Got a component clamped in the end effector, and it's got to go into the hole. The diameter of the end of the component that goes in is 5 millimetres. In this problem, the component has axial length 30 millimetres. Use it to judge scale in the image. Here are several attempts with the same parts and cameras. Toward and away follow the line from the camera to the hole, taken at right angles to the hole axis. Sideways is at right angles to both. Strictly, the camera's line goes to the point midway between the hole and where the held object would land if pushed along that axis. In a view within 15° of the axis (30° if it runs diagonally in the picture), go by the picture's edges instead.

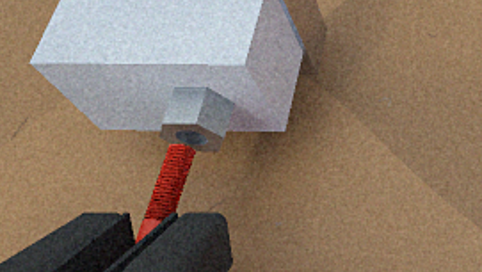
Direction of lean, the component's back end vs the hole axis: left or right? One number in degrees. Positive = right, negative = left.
-1.1
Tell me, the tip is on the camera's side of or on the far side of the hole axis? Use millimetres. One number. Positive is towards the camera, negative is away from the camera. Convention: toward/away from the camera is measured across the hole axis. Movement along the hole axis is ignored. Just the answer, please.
-2.8

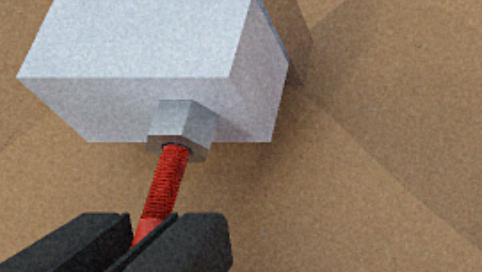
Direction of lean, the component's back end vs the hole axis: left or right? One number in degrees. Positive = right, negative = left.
0.0
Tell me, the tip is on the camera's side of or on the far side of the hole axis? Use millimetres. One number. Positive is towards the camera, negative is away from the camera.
0.0
